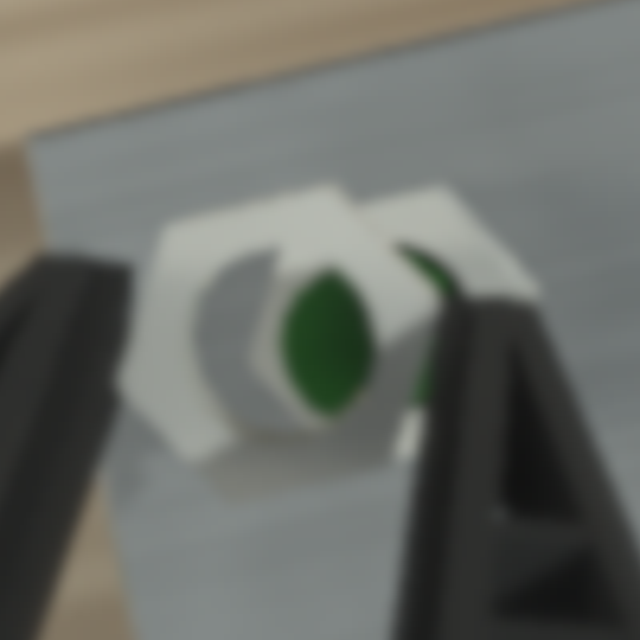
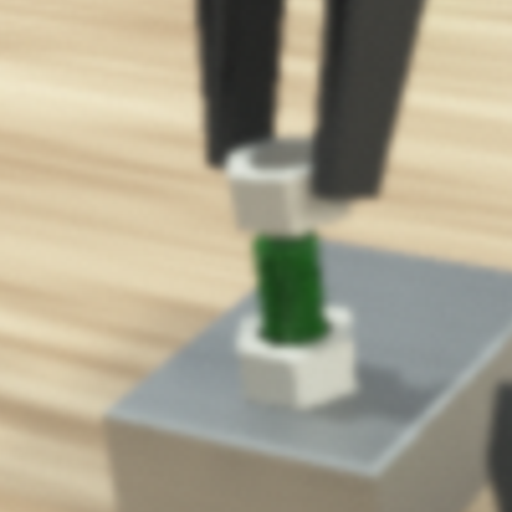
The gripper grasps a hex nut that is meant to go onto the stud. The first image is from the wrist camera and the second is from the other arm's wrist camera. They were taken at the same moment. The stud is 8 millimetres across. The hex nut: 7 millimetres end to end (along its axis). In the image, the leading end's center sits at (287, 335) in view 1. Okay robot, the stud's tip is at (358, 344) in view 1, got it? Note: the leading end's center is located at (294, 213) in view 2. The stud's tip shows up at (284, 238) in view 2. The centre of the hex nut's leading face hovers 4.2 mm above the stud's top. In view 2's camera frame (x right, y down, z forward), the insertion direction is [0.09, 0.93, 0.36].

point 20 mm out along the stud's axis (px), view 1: (297, 375)
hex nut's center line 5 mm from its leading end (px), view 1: (281, 343)
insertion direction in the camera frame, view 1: [0.04, 0.07, 1.00]
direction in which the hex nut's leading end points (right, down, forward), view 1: [-0.05, 0.07, 1.00]
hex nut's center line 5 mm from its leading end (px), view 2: (288, 171)
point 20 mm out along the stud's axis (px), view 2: (267, 76)
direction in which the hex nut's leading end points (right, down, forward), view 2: [0.15, 0.94, 0.29]
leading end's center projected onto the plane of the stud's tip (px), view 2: (298, 246)
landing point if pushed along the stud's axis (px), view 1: (300, 330)

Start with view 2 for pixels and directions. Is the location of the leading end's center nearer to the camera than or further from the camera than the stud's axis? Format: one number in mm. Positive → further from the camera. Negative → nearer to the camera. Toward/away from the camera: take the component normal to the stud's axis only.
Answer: -2

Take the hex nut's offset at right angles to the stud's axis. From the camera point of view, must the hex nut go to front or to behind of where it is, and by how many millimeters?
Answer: To behind, 2 mm

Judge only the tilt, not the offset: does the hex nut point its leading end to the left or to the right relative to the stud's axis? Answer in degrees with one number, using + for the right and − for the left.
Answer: 3

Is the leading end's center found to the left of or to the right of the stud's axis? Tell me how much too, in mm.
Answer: right, 1 mm

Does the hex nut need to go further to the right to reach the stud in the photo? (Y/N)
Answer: N

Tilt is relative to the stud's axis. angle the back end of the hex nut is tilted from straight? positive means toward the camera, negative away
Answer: -4°
